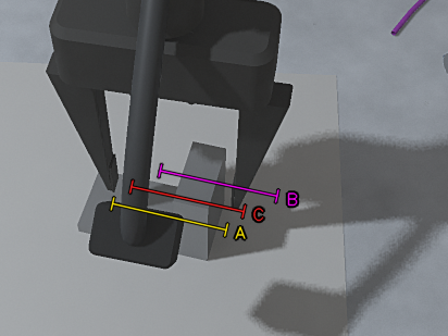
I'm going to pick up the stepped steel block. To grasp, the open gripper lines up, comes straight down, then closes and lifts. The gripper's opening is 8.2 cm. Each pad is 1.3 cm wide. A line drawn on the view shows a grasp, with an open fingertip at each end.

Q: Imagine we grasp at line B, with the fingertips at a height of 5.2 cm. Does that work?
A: Yes
